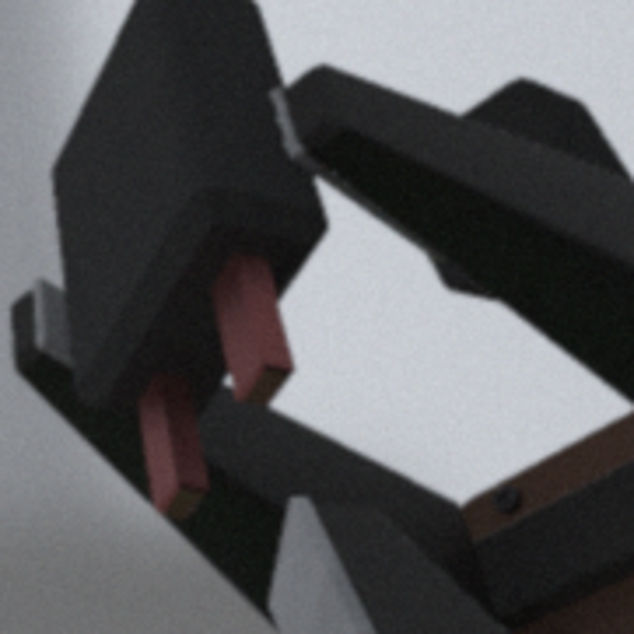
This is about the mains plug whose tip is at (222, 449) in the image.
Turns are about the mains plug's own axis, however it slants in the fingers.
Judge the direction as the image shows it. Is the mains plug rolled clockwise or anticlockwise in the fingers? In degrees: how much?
22 degrees anticlockwise
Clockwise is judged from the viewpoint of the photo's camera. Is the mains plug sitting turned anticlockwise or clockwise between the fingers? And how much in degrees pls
22 degrees anticlockwise
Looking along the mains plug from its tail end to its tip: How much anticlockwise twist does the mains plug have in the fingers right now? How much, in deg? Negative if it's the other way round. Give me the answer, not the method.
-22
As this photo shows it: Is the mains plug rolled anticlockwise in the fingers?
yes
